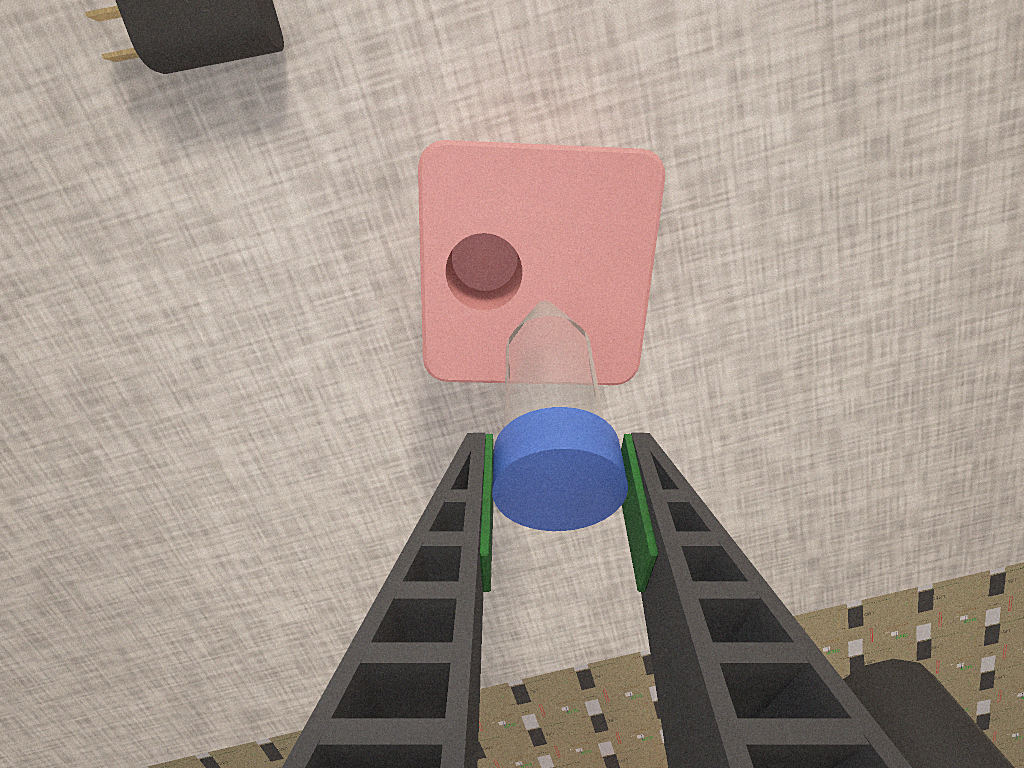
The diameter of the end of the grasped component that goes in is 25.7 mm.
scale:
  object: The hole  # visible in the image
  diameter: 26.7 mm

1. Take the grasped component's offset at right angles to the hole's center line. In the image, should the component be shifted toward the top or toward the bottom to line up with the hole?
Toward the top
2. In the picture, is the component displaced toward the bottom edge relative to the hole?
Yes
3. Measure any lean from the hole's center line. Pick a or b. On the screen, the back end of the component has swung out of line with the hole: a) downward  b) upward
a
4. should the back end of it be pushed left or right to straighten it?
right
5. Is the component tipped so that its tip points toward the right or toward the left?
Its tip points toward the right.
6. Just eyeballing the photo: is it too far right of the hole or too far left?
It's too far right.
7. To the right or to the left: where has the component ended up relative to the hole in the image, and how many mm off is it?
To the right, 20.1 mm
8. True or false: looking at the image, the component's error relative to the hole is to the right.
True
